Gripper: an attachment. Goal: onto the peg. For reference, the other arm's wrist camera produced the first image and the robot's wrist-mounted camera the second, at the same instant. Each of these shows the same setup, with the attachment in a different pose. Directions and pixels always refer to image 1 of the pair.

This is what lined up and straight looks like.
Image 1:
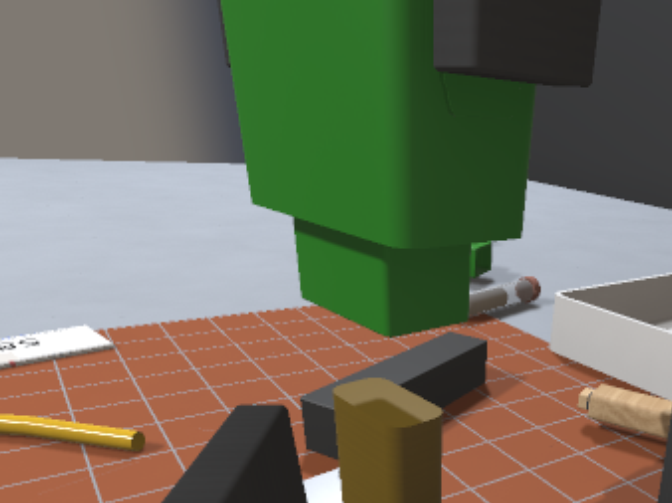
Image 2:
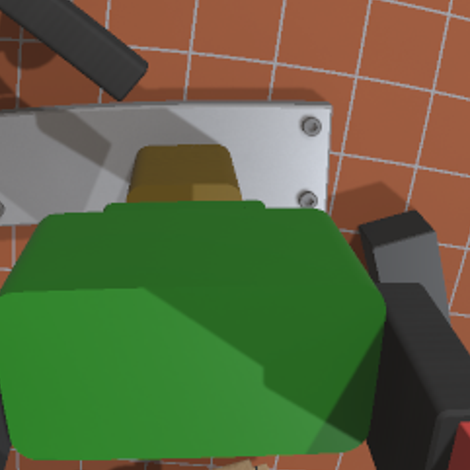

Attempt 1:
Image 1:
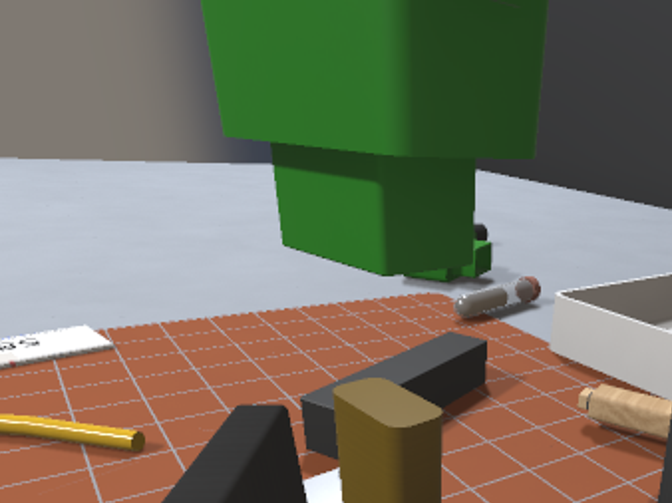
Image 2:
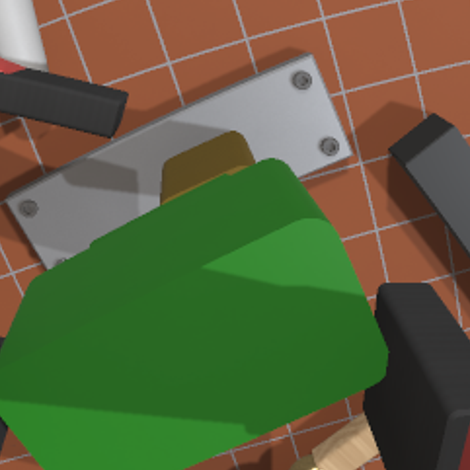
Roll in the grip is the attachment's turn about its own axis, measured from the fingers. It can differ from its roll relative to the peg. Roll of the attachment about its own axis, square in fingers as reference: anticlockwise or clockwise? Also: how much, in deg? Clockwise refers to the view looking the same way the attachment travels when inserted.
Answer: anticlockwise, 27 deg
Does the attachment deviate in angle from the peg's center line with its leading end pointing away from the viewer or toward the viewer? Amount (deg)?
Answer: toward, 1 deg
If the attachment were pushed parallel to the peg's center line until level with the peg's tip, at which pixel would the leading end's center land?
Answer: [382, 418]

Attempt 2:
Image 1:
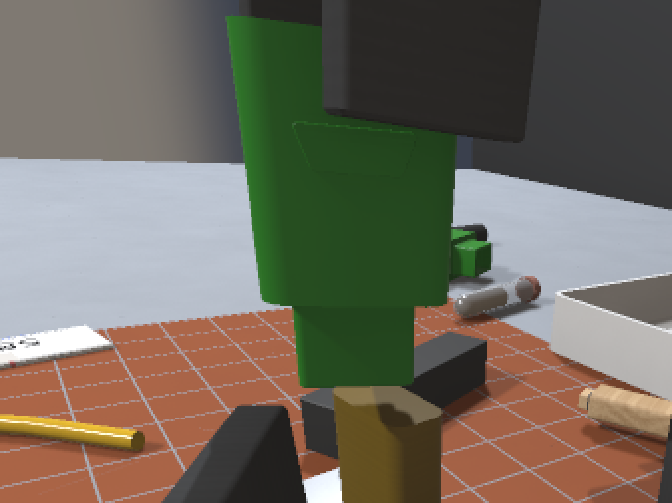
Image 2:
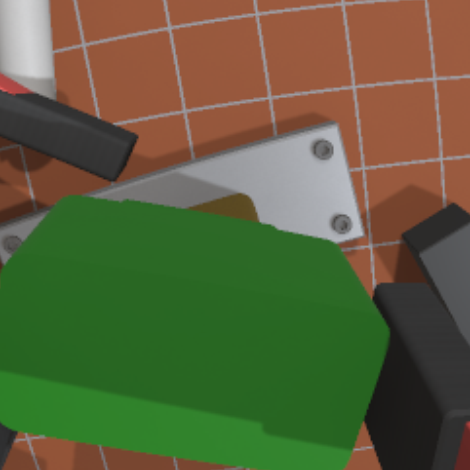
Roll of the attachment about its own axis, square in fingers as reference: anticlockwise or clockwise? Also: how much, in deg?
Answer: clockwise, 11 deg
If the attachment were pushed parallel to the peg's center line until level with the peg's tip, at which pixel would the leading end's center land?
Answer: [355, 414]
